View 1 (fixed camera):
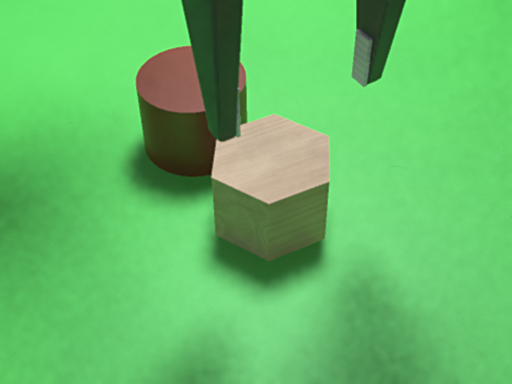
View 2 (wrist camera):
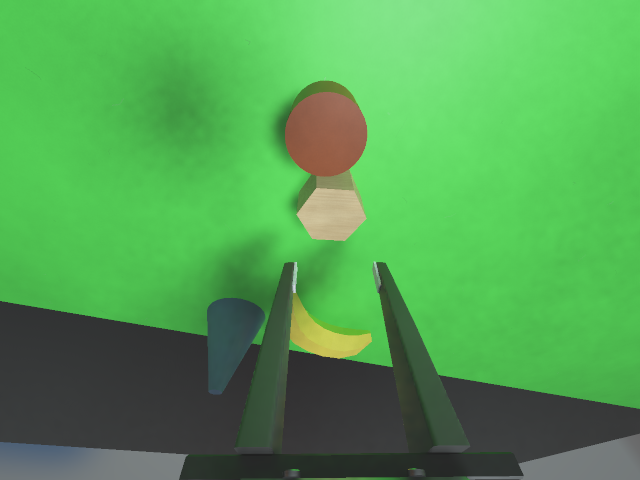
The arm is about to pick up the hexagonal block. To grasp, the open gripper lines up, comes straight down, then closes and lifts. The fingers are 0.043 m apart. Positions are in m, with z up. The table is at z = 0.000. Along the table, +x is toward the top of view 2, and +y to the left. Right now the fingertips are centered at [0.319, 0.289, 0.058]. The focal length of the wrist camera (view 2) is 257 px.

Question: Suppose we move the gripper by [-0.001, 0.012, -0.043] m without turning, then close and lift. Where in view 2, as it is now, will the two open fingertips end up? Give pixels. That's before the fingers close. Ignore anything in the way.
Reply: [284, 221] and [345, 221]

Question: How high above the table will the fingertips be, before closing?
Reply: 0.015 m

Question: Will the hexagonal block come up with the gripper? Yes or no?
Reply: No
